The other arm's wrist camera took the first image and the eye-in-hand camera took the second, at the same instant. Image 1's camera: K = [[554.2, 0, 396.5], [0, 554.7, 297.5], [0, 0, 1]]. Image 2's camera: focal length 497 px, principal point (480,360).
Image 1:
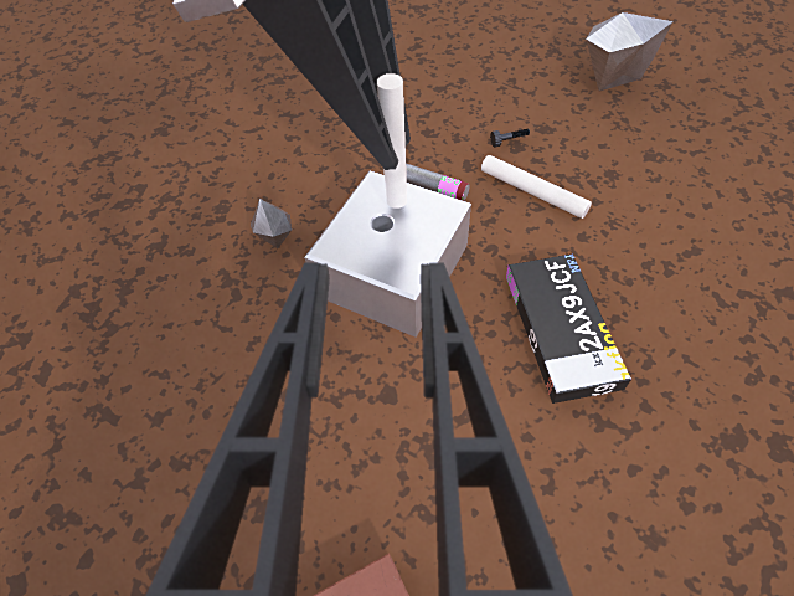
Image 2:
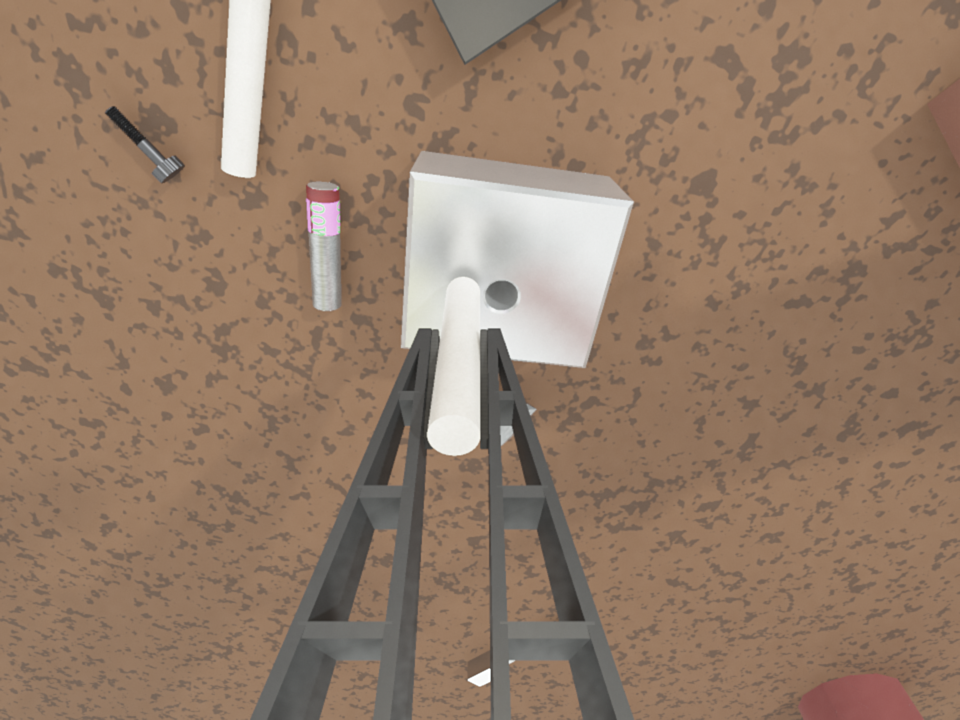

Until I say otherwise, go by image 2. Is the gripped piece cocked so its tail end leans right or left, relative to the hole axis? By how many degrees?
0 degrees
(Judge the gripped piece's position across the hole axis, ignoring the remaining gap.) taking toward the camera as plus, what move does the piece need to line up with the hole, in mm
-3.6 mm
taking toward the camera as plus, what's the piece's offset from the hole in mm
+3.6 mm
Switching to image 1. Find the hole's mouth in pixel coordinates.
(382,222)
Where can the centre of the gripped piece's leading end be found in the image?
(396,200)
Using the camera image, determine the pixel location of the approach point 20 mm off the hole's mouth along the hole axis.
(379,192)
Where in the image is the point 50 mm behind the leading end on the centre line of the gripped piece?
(391,113)
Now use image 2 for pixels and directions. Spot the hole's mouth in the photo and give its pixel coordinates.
(501,296)
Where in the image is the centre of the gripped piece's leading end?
(463,292)
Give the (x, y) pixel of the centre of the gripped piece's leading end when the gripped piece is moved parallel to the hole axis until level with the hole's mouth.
(463,286)
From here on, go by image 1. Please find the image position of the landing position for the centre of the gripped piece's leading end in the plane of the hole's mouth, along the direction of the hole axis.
(397,207)
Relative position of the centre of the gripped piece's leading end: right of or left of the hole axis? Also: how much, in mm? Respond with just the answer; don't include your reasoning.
right, 7.7 mm
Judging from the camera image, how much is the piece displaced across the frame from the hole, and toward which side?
7.7 mm toward the right
